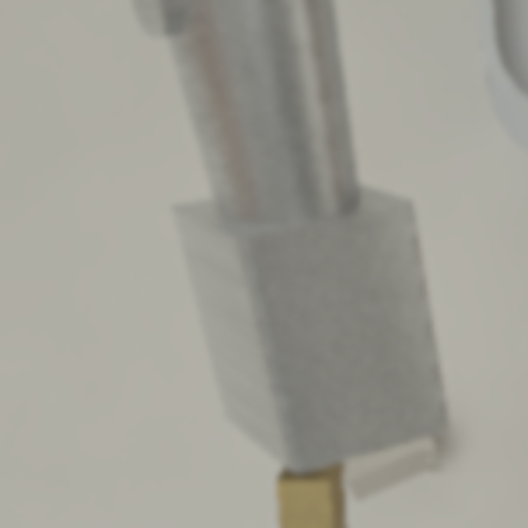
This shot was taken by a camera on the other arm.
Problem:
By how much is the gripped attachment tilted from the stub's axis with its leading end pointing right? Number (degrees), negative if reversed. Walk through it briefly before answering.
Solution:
Leading end at [334, 424]
20 mm back along its center line: [269, 116]
If it were straight, that would be at [318, 112]
The difference has a component of 49.5 px left
At about 16.32 px/mm, that's 49.5 / 16.32 = 3.0 mm
Its back end leans asin(3.0 / 20) = 9° that way, so its leading end points right
So: 9

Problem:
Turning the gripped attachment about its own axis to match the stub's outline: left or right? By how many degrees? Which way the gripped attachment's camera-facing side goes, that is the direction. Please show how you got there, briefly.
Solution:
Across its leading end, its midline runs from [256, 446] to [409, 404]
Matched to the stub, that would run from [253, 434] to [416, 415]
So it's rolled about 28° right
So: 28° left

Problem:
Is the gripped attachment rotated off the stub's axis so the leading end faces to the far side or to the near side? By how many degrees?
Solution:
3° to the far side

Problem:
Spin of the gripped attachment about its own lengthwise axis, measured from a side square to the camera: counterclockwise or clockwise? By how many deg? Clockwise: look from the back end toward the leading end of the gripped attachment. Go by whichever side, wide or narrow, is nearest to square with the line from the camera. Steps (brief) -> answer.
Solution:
Across its leading end, its midline runs from [256, 446] to [409, 404]
Square to the camera, that would run from [252, 439] to [415, 410]
So it's rolled about 17° counterclockwise
So: 17° counterclockwise
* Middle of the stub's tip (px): [310, 464]
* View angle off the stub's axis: 73°
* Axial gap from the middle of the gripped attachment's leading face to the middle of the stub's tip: 2.8 mm
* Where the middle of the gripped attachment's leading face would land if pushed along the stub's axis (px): [336, 463]
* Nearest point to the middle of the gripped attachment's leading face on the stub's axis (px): [308, 426]
